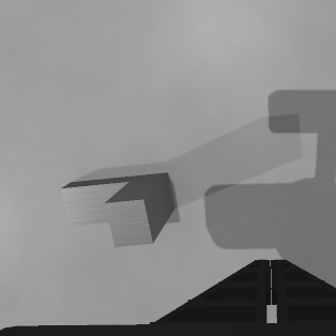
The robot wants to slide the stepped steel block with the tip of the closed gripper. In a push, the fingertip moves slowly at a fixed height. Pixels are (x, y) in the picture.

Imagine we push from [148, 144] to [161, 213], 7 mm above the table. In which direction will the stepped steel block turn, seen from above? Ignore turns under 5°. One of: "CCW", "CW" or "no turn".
CW
